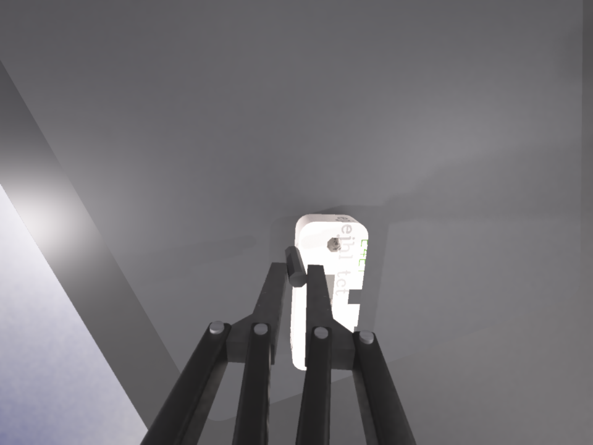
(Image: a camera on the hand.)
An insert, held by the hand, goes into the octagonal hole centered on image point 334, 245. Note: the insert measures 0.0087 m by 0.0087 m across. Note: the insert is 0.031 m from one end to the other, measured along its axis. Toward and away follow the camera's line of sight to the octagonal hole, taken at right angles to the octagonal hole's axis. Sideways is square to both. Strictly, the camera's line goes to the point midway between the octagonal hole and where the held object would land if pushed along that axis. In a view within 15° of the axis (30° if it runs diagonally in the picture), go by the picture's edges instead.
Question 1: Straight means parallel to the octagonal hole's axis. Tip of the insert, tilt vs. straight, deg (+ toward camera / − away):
4°
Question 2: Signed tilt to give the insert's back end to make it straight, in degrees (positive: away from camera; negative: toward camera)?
-4°
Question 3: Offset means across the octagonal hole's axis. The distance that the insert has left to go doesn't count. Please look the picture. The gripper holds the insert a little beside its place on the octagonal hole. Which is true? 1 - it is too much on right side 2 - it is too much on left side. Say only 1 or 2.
2
